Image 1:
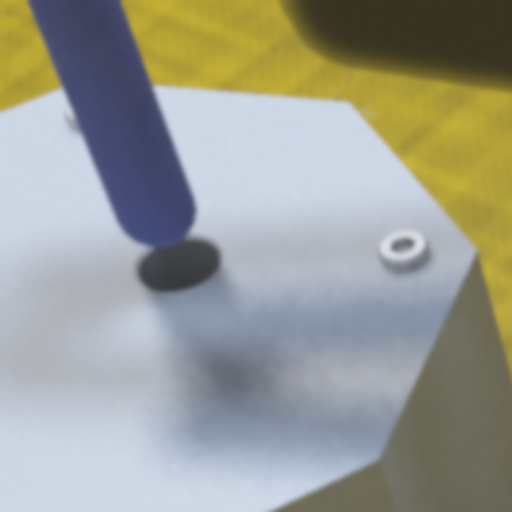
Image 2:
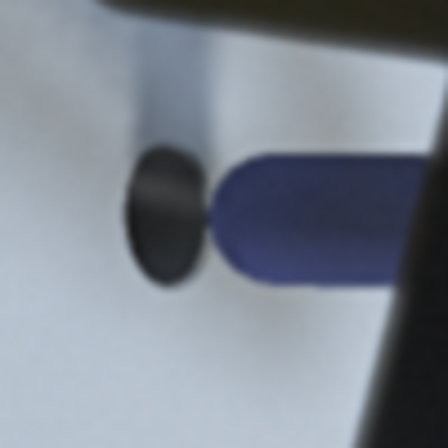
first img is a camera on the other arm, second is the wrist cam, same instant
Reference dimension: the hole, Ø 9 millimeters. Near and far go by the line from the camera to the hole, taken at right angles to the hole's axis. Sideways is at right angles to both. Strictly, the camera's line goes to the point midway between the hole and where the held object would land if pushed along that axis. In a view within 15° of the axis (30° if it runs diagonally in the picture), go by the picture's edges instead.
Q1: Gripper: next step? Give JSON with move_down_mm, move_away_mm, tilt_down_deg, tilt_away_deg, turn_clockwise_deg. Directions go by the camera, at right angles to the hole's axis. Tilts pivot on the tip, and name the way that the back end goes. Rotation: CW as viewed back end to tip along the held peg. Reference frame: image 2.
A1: {"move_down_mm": -0.1, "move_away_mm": -0.2, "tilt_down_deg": 0, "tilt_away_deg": 0, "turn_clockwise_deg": 0}
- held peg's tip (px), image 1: (166, 237)
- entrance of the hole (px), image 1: (178, 262)
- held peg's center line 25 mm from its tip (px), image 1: (94, 51)
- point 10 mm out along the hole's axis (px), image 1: (151, 192)
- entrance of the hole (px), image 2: (171, 216)
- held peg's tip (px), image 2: (221, 218)
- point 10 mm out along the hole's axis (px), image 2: (304, 218)
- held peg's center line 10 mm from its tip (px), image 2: (356, 220)
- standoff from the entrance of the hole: 4 mm
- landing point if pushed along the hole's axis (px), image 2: (173, 217)
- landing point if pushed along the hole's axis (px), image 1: (176, 263)
